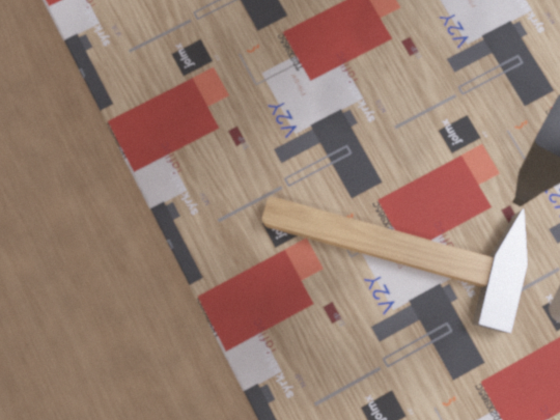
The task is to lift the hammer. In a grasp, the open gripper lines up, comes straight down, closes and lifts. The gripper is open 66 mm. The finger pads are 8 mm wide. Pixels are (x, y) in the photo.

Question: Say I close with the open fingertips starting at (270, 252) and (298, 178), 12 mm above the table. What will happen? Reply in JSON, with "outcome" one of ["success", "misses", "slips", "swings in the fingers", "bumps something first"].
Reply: {"outcome": "swings in the fingers"}
